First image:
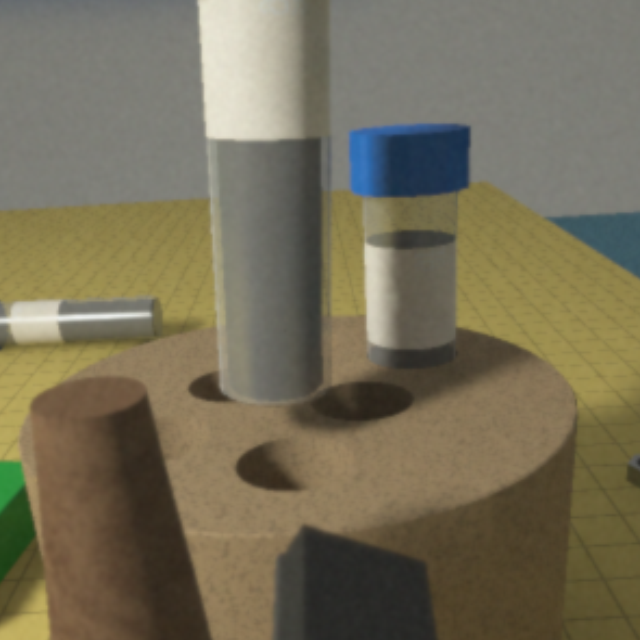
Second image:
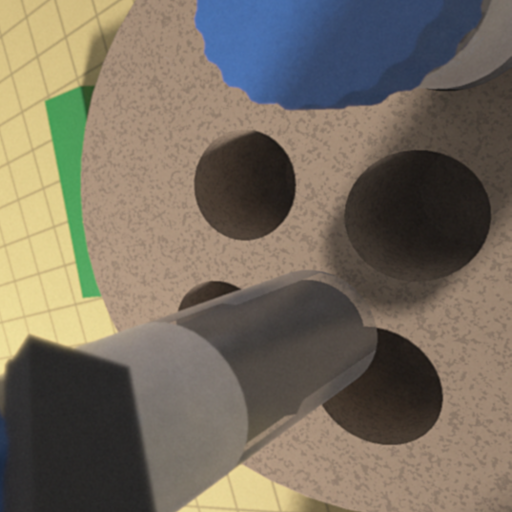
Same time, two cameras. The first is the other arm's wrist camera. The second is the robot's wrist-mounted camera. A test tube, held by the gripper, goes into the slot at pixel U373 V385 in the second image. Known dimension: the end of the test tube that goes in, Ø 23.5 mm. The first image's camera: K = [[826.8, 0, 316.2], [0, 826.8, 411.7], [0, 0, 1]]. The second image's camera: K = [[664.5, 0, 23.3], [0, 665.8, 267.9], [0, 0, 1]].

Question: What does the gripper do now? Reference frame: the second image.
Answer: Swing the test tube's back end 2.1° left and 2.0° down in the image, pivoting on its tip. Shift the test tube 9 mm right and 12 mm down in the image. Then push it straight in.
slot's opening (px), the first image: (295, 462)
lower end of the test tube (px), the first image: (276, 389)
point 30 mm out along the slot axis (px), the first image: (285, 319)
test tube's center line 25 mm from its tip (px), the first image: (272, 273)
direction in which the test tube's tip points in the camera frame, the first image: [0.01, 0.93, 0.38]
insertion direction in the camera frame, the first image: [0.06, 0.92, 0.39]
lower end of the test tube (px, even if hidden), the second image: (313, 328)
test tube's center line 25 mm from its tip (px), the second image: (254, 359)
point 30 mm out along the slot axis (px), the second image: (307, 436)
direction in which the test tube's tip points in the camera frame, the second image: [0.70, -0.14, 0.70]
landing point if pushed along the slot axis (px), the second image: (335, 317)
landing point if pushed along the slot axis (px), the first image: (279, 433)
